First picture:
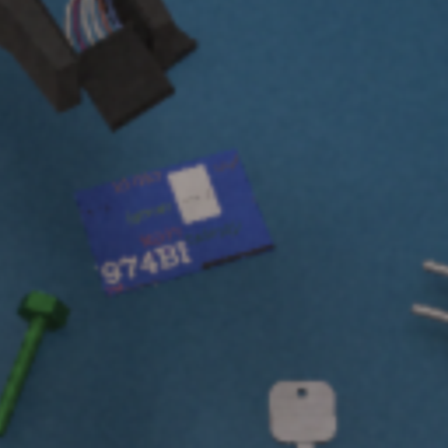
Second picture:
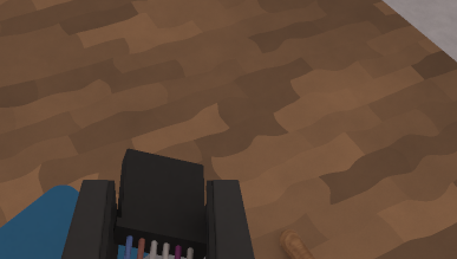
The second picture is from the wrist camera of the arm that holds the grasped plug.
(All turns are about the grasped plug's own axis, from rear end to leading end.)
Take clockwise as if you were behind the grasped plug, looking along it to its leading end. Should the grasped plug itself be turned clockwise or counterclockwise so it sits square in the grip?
Counterclockwise
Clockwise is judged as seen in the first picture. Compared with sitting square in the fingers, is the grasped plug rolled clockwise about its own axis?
No
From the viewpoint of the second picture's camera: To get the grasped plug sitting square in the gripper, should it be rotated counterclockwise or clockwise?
Counterclockwise
